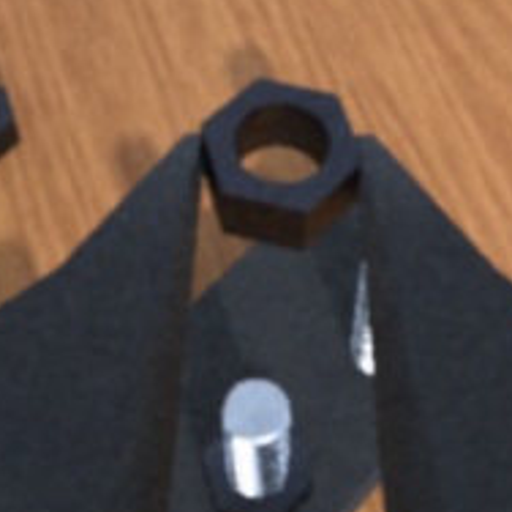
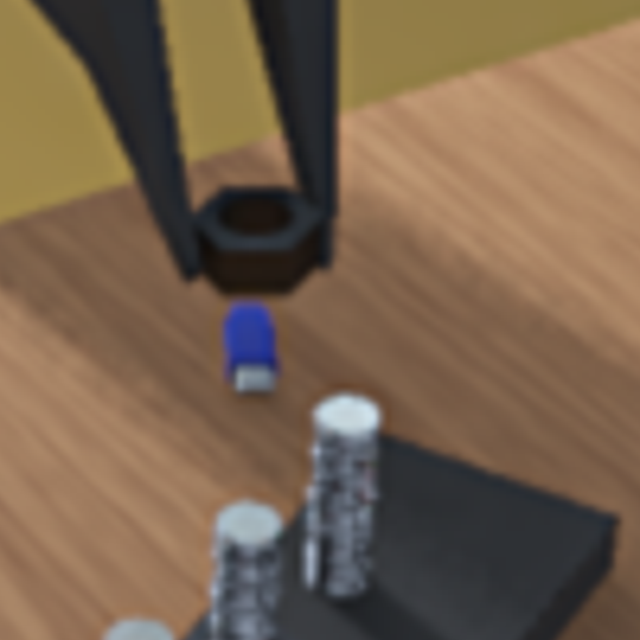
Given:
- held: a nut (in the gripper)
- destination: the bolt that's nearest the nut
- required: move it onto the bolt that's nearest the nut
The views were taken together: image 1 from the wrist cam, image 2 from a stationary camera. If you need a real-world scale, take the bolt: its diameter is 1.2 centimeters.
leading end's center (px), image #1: (278, 184)
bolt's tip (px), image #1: (256, 409)
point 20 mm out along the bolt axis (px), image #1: (254, 360)
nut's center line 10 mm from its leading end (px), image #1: (282, 142)
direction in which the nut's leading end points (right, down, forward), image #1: [-0.06, 0.63, 0.77]
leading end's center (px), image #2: (255, 266)
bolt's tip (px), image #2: (248, 522)
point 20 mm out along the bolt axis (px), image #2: (253, 430)
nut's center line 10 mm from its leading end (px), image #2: (255, 217)
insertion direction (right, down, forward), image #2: [-0.06, 0.86, 0.51]
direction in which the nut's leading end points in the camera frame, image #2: [-0.02, 0.85, 0.52]
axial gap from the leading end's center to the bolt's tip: 60 mm
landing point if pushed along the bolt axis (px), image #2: (238, 550)
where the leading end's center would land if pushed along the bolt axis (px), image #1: (276, 367)

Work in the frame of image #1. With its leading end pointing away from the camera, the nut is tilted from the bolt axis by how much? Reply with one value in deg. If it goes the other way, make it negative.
0

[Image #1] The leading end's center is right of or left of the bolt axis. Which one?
right

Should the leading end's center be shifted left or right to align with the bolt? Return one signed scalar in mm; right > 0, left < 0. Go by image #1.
-4

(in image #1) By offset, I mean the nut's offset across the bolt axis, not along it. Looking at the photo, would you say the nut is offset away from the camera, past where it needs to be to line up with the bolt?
Yes
